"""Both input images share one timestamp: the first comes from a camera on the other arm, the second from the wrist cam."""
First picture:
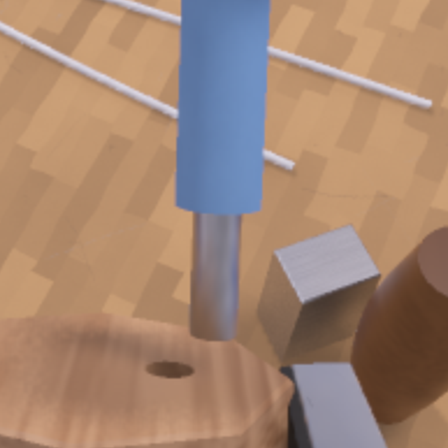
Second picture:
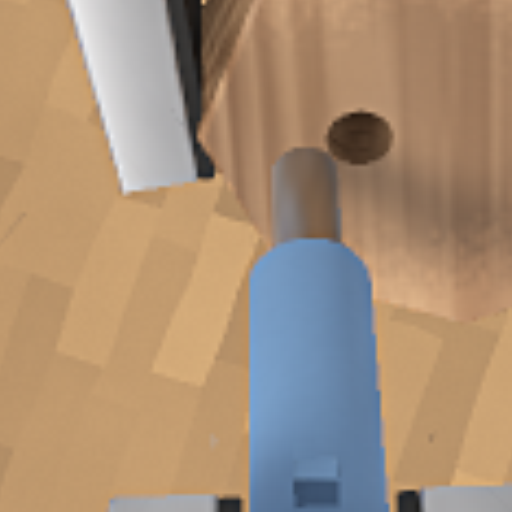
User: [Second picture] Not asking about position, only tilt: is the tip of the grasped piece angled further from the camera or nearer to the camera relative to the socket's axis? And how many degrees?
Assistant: 0°
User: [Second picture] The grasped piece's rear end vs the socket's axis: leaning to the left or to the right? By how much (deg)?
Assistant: 0°
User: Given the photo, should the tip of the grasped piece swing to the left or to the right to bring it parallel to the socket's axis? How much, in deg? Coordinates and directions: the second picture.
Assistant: 0°
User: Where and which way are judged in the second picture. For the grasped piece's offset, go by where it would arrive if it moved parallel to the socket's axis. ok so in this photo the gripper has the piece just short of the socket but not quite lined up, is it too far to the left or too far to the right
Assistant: too far to the left
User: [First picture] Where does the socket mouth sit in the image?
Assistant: (169, 369)
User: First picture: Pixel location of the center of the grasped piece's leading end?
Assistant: (213, 334)
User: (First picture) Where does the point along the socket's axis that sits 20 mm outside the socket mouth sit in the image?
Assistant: (176, 147)
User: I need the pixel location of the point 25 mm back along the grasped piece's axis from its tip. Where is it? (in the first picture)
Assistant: (223, 50)
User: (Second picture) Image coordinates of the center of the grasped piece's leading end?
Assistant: (305, 171)
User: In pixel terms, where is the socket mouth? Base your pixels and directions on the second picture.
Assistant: (359, 138)
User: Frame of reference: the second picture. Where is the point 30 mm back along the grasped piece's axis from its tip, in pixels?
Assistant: (319, 508)
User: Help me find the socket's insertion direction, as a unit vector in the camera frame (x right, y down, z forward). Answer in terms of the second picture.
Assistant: [0.01, -0.57, 0.82]
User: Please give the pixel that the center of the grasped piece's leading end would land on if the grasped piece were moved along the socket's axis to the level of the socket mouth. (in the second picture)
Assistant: (304, 139)
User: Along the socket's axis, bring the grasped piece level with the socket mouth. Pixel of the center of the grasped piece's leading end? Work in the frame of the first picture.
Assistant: (211, 372)
